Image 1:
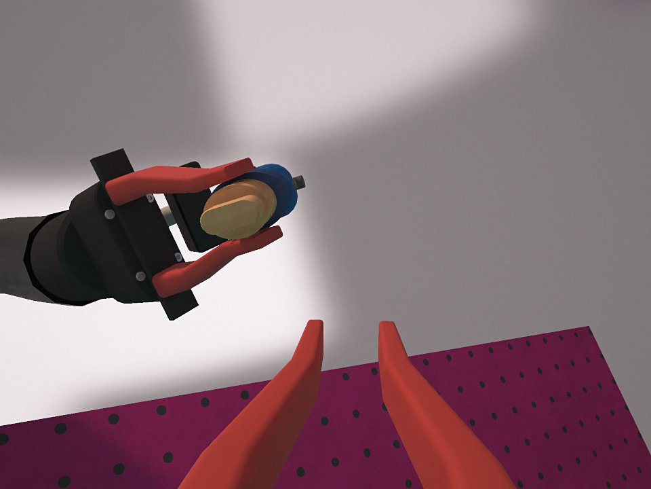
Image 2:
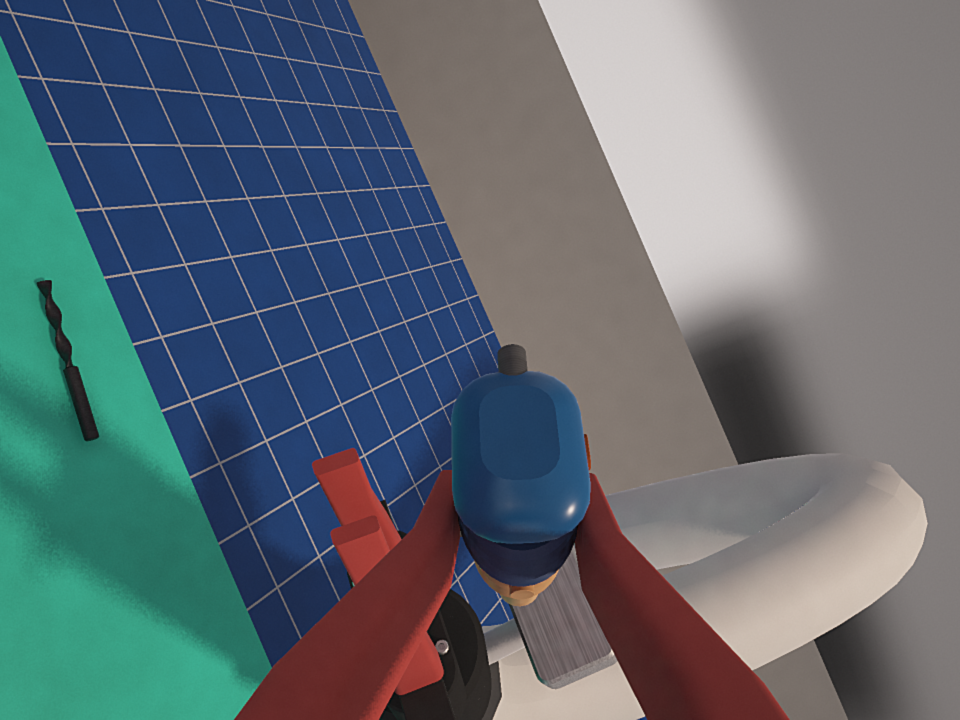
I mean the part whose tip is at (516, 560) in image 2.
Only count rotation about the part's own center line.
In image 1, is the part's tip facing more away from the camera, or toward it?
toward
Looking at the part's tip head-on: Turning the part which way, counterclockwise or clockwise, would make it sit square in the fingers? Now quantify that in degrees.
4 degrees counterclockwise
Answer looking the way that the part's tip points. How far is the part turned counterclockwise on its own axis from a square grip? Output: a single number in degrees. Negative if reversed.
4
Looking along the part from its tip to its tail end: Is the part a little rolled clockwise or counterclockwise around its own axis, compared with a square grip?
clockwise
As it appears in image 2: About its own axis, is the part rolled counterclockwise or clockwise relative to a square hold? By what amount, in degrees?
4 degrees counterclockwise
